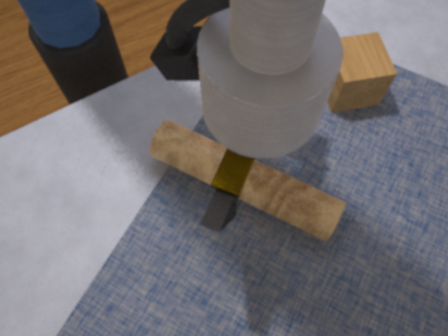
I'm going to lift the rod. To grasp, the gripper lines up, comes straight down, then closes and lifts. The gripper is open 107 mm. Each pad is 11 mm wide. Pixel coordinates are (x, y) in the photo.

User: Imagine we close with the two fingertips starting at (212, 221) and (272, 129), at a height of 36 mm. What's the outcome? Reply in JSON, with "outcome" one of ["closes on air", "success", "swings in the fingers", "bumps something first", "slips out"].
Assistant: {"outcome": "slips out"}
